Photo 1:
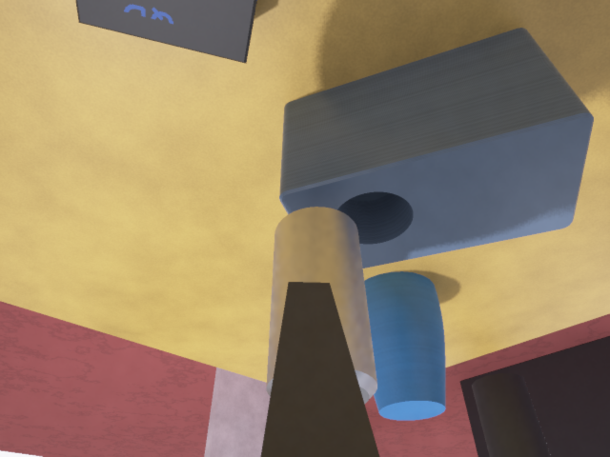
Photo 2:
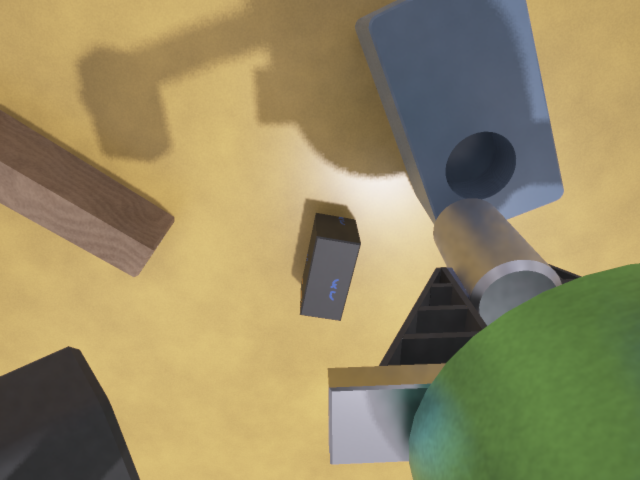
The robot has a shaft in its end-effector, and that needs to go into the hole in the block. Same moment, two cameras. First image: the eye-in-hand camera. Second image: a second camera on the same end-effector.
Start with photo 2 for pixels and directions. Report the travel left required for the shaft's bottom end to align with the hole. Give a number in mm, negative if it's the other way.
-6
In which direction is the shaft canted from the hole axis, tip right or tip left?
right
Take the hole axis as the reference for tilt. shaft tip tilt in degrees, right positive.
2
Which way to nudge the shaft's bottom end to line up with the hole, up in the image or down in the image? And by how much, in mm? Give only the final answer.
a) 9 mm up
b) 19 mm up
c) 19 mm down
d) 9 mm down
b
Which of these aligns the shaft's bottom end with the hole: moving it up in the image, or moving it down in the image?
up
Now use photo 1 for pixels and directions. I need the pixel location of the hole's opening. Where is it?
[373, 219]
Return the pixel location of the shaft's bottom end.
[316, 231]
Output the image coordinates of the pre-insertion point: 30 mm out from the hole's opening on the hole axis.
[384, 301]
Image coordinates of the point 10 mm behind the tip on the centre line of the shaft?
[317, 258]
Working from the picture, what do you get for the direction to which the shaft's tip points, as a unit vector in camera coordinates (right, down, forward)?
[-0.01, -0.74, 0.67]
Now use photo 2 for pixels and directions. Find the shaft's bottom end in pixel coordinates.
[465, 227]
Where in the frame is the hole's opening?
[480, 167]
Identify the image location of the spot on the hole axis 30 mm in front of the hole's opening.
[515, 196]
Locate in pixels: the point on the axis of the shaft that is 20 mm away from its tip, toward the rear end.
[483, 253]
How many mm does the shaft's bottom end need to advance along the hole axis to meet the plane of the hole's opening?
11 mm
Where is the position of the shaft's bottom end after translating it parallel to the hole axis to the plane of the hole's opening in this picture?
[456, 215]
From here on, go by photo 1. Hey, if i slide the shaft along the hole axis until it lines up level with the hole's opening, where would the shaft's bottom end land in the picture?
[315, 204]
